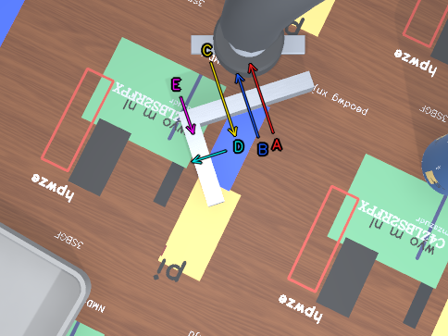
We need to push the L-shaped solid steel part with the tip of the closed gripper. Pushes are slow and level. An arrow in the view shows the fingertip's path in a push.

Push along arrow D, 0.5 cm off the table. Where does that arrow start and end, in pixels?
From (225, 150) to (192, 161)

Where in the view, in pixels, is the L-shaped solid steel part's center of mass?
(230, 125)

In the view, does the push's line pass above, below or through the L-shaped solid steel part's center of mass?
Below it

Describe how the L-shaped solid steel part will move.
It slides, and turns clockwise by about 10° (seen from above).
